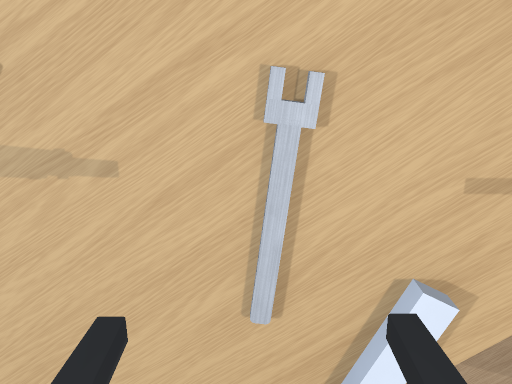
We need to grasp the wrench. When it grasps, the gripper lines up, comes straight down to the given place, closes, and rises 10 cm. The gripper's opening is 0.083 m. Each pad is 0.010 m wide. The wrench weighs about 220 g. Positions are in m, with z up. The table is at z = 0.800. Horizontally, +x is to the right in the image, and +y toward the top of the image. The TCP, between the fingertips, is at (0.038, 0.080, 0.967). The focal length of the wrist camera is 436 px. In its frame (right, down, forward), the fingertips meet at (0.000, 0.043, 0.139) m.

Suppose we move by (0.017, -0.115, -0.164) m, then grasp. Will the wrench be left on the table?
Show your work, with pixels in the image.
Open fingertips: (223, 331) and (332, 330)
Their height above the table: 0.003 m
Way in: clear.
Between the pads: nothing. They close 0.005 m to the side of it.
Answer: Yes

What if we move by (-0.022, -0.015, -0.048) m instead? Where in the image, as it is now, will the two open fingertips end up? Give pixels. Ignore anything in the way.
(109, 293) and (300, 291)

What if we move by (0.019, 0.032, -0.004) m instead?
(182, 233) and (453, 230)

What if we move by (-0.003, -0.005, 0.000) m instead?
(118, 341) and (376, 339)

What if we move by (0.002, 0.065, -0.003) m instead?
(115, 125) and (409, 122)

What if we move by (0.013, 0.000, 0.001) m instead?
(166, 332) and (428, 329)
